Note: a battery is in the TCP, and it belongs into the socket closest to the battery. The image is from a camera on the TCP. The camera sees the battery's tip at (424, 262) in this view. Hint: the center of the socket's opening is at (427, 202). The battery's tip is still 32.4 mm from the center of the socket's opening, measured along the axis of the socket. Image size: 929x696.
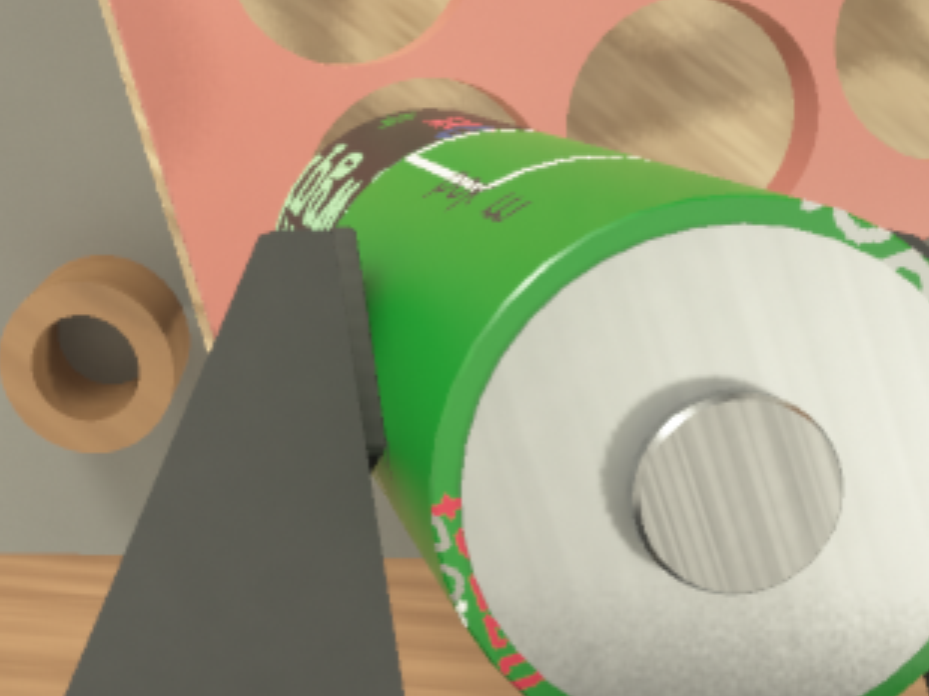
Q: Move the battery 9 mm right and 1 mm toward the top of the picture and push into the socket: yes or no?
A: Yes. It's already straight, so go ahead.

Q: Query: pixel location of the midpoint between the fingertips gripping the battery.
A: (570, 246)

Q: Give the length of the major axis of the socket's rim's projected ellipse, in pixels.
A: 253 px

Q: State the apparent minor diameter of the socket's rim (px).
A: 242 px

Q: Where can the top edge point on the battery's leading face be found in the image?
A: (429, 108)

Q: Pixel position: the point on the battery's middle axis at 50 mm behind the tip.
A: (638, 420)

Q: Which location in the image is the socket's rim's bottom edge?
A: (423, 324)

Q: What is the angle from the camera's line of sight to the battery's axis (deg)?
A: 19°

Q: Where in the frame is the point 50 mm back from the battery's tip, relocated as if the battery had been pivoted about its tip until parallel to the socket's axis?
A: (638, 420)

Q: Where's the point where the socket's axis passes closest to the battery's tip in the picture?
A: (513, 249)

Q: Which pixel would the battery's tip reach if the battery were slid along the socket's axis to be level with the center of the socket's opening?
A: (357, 212)
